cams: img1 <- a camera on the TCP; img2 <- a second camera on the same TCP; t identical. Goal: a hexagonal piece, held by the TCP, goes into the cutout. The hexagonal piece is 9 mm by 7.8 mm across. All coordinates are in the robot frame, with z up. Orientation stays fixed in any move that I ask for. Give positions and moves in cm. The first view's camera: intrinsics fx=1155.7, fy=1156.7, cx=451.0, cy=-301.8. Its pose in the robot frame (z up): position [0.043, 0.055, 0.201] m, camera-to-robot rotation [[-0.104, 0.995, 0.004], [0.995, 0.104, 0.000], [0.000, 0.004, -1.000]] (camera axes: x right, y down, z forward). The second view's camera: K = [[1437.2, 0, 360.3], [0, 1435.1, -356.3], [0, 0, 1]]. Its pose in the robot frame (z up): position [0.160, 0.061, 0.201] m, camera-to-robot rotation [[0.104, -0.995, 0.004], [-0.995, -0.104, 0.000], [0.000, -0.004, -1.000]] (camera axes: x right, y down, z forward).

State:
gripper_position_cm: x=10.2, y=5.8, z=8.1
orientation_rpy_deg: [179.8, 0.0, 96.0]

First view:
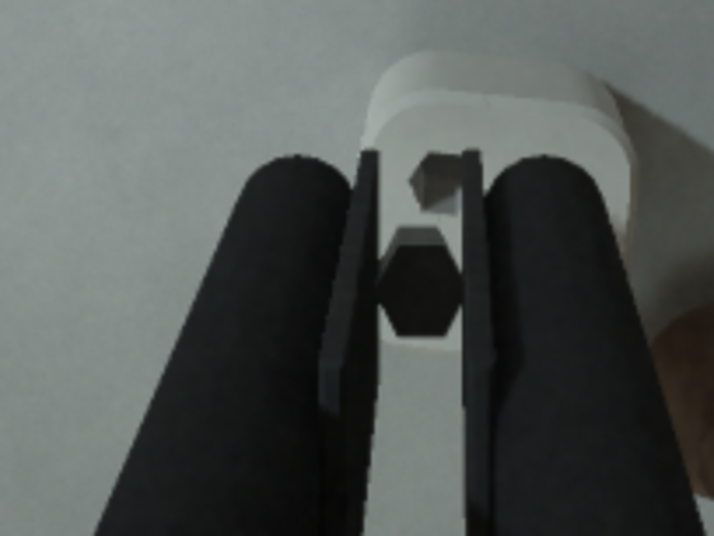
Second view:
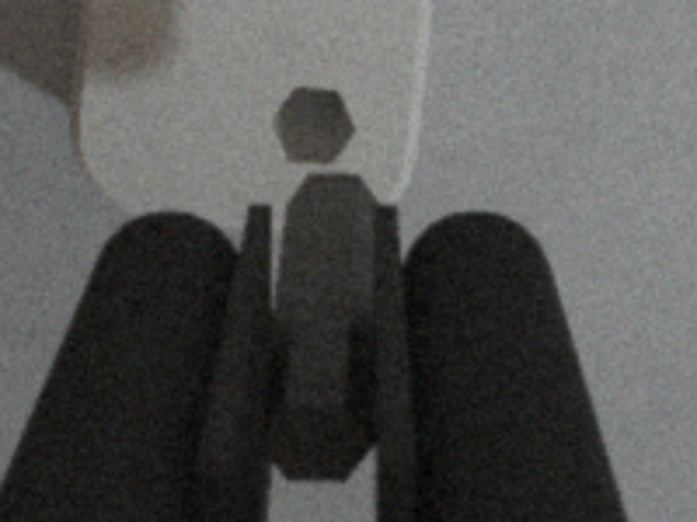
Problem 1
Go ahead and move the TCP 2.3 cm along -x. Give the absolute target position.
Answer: x=7.9, y=5.8, z=8.1
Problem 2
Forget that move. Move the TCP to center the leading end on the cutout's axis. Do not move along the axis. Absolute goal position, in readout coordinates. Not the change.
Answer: x=10.2, y=6.1, z=8.1
